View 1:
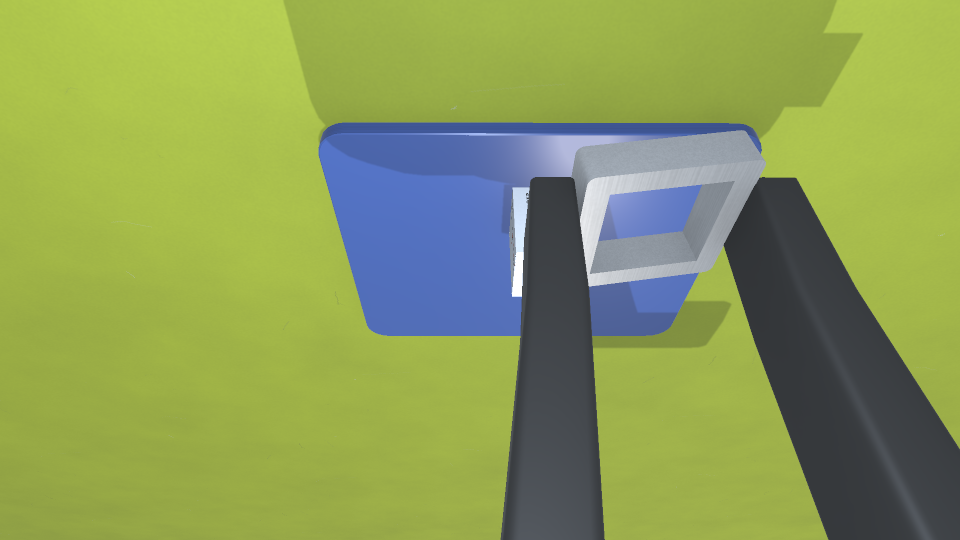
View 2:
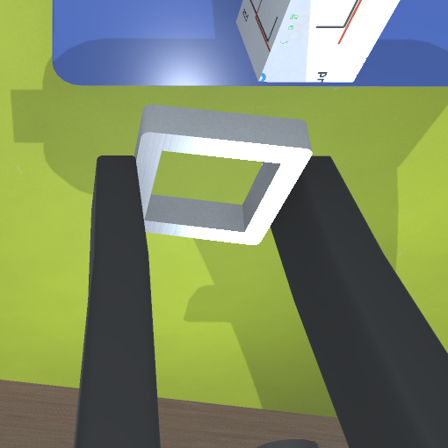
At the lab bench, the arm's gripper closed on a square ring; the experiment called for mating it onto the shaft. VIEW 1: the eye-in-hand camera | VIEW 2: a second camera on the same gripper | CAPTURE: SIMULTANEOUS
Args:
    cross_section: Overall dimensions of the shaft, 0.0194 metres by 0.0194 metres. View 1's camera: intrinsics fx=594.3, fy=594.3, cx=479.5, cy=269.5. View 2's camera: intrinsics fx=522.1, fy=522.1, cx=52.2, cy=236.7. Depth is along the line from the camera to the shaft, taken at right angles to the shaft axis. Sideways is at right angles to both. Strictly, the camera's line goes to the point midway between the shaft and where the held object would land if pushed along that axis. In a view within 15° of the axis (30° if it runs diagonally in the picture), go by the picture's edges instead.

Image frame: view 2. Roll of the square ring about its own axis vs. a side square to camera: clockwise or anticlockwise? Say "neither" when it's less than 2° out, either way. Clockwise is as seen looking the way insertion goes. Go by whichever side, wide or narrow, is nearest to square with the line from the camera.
clockwise

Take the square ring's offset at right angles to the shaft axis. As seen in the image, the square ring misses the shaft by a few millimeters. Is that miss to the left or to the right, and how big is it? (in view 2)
To the left, 29.8 mm

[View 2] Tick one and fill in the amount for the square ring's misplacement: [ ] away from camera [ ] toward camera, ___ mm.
Away from camera, 18.6 mm

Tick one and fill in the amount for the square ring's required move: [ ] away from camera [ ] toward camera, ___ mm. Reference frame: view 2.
Toward camera, 18.6 mm

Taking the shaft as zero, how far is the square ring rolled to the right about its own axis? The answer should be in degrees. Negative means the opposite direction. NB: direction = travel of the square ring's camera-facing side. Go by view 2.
0
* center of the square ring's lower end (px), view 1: (643, 199)
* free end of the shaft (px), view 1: (551, 275)
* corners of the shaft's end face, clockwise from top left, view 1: (516, 252), (596, 252), (584, 296), (511, 296)
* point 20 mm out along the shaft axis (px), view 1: (558, 344)
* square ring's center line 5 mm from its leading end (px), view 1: (651, 217)
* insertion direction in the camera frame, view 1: [-0.01, -0.81, 0.59]
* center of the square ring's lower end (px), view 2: (205, 166)
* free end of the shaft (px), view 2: (326, 39)
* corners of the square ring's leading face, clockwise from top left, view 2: (144, 102), (309, 119), (255, 218), (124, 203)
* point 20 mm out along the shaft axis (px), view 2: (364, 109)
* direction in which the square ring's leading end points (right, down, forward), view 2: [0.14, -0.81, 0.57]
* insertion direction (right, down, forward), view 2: [-0.01, -0.81, 0.59]
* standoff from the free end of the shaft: 2.9 mm
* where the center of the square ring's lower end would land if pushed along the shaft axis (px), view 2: (203, 157)
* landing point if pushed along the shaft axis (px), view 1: (641, 189)
